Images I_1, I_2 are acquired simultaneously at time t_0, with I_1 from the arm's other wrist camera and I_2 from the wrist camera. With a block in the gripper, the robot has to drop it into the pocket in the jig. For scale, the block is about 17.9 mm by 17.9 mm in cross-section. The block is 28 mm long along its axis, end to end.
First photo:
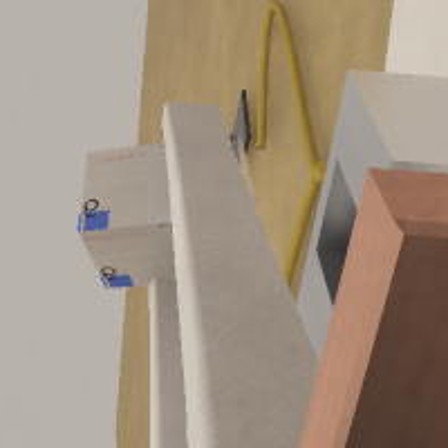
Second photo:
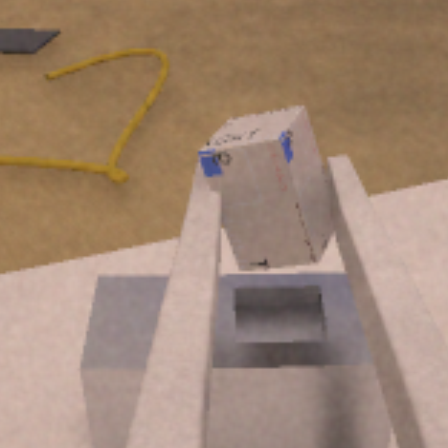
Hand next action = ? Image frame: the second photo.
Swing the block's rear end 18° right and 6° towards the camera, pivoting on its tip. Turn it 21° counterclockwise, as seen from its rear end. Shift the block 0.0019 m left and 0.0044 m towards the camera. Then slide it straight in.

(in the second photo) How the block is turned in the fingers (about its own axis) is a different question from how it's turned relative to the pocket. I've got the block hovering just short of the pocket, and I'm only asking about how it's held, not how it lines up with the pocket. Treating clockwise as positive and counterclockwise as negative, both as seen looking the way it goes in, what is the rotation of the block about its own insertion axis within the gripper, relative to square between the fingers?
22°

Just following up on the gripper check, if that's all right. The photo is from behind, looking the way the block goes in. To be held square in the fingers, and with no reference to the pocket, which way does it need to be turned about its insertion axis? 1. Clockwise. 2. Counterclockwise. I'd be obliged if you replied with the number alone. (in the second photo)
2

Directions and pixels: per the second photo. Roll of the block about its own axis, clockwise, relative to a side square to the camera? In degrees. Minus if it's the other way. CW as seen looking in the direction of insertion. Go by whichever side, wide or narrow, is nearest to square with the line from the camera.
+25
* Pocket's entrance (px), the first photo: (336, 235)
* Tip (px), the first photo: (249, 204)
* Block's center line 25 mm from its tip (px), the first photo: (112, 219)
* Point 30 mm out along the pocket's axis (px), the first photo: (163, 221)
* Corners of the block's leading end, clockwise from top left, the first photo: (240, 132), (256, 195), (258, 275), (241, 214)
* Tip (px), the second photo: (291, 246)
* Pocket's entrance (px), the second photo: (279, 313)
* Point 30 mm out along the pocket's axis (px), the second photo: (283, 196)
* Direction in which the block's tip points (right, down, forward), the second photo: [0.32, 0.89, 0.33]
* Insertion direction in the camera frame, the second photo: [0.02, 0.88, 0.48]
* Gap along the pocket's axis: 0.0150 m
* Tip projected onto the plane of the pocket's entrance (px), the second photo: (288, 301)
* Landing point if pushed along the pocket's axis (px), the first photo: (334, 210)

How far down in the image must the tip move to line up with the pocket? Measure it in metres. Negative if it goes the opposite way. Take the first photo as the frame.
+0.0042
